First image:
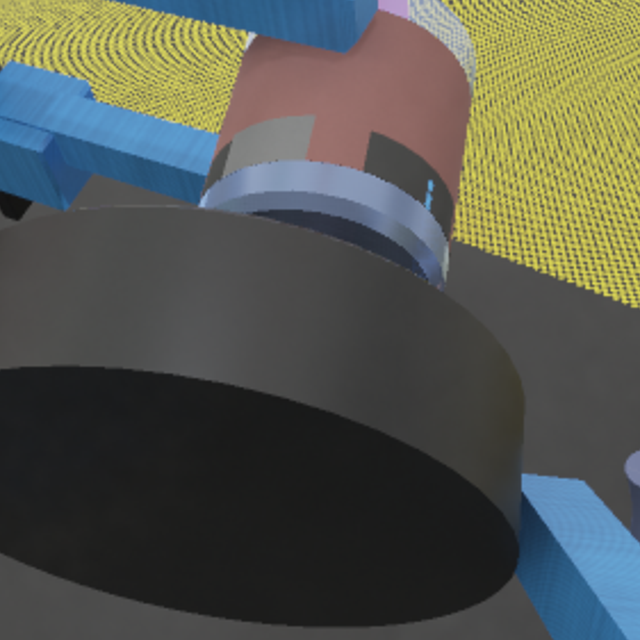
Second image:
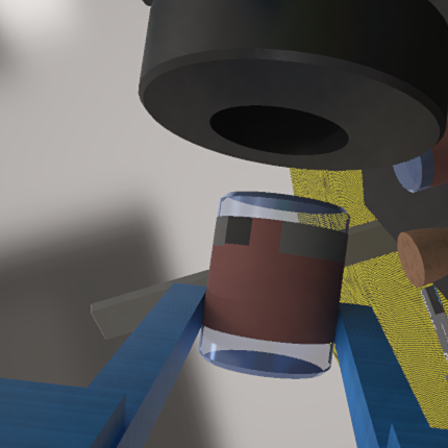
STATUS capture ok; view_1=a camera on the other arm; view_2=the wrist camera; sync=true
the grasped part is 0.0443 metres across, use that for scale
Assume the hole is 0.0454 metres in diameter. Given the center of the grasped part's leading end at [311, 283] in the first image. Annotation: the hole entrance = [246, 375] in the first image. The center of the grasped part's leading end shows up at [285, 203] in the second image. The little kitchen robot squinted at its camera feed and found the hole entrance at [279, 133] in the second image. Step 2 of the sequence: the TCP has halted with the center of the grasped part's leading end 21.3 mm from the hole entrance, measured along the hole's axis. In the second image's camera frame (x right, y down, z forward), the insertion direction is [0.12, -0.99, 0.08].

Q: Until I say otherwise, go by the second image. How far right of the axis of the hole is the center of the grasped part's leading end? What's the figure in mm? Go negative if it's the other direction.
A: 5
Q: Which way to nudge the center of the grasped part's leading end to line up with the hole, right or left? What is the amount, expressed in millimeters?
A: Left, 5 mm
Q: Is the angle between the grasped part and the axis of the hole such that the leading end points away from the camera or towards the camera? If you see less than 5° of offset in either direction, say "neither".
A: neither
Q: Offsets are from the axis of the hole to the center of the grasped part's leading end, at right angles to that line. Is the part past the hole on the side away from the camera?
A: Yes
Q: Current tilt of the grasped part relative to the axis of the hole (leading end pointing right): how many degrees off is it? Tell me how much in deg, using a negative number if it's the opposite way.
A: 1
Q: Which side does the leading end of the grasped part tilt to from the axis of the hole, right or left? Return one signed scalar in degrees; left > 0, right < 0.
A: -1
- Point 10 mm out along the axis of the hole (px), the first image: [257, 321]
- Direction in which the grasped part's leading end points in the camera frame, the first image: [-0.21, 0.85, -0.47]
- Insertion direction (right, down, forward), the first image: [-0.17, 0.85, -0.50]
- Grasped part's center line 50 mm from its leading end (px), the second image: [265, 351]
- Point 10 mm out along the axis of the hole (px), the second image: [275, 163]
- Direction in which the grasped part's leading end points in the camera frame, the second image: [0.13, -0.99, 0.03]
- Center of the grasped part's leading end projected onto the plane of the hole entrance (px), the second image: [293, 142]
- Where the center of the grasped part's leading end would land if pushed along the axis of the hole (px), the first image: [293, 393]
